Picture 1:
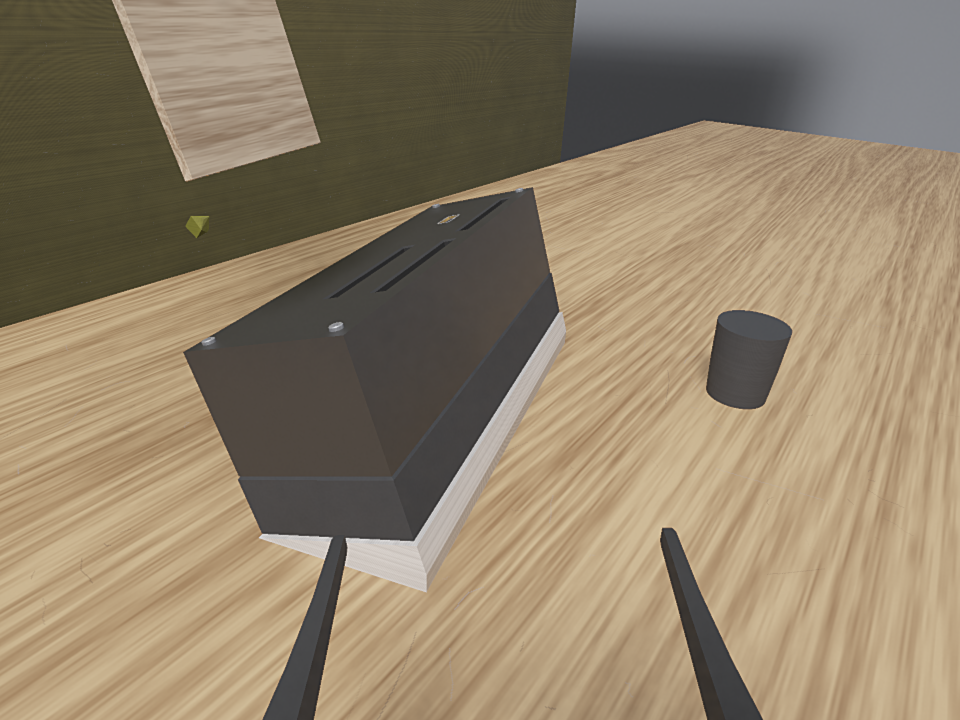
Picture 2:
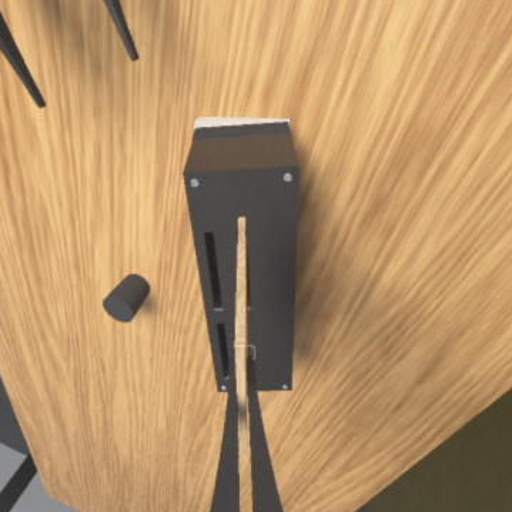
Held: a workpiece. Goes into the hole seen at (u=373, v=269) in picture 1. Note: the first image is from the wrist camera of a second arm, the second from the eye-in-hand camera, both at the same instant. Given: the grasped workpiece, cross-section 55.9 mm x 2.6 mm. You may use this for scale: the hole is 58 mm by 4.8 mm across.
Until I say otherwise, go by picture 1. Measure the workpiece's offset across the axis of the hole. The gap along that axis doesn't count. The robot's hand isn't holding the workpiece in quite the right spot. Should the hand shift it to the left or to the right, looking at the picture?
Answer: It should shift it to the right.
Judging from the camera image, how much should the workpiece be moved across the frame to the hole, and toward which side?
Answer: 22.8 mm toward the right
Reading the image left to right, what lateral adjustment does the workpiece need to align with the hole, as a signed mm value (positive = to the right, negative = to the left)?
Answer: +22.8 mm
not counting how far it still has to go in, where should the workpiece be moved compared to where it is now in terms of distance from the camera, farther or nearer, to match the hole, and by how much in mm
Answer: farther, 29.3 mm
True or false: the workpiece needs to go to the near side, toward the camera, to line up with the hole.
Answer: False
